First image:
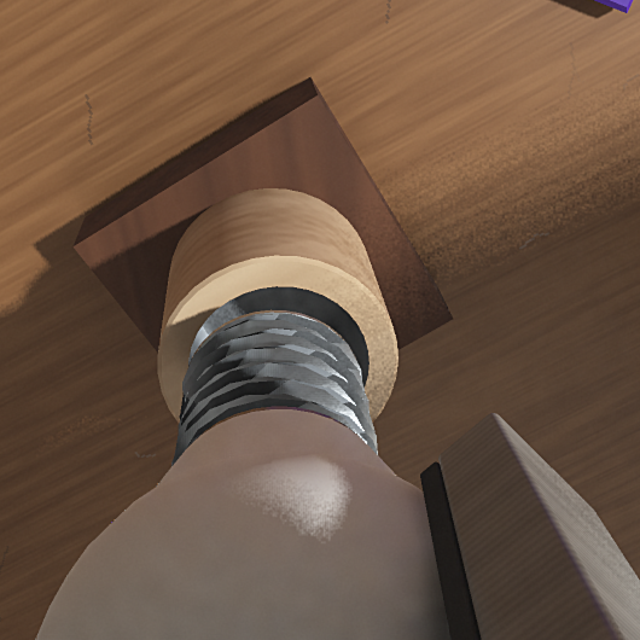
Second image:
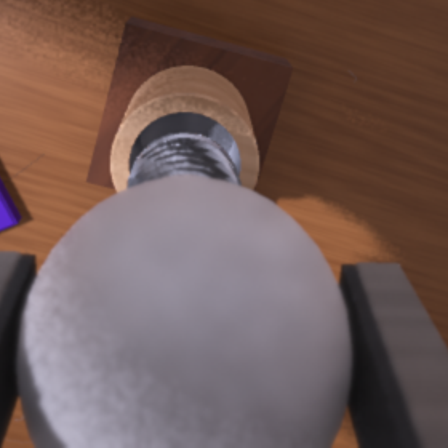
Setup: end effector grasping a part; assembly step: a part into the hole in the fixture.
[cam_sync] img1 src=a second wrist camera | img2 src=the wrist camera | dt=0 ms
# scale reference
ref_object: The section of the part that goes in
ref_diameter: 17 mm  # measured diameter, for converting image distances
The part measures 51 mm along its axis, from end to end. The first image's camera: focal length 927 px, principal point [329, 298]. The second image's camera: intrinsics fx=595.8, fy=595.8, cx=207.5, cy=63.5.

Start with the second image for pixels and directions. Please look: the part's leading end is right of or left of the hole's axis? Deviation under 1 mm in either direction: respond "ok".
ok

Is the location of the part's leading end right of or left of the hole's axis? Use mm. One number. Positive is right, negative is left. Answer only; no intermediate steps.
0.1

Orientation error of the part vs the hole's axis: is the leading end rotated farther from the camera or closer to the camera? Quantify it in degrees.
0°

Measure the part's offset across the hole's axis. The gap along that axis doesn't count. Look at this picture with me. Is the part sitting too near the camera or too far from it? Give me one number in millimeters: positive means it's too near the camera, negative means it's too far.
-1.0 mm

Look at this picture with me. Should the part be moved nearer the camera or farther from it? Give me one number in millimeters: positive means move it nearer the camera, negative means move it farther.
+1.0 mm
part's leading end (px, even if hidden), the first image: [273, 385]
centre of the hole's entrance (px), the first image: [279, 368]
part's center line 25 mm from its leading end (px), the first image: [280, 575]
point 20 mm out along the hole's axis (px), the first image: [292, 494]
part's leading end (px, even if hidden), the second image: [184, 183]
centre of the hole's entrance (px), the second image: [184, 165]
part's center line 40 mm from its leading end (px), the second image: [186, 373]
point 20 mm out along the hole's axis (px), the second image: [180, 225]
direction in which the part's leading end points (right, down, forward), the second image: [-0.04, -0.21, 0.98]
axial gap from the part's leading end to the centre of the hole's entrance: 4.4 mm
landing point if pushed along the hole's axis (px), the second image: [184, 171]
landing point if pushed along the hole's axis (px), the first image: [271, 362]

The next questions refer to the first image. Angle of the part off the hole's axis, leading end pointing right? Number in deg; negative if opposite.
2

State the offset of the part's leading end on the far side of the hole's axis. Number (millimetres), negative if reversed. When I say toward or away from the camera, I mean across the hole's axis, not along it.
-0.8
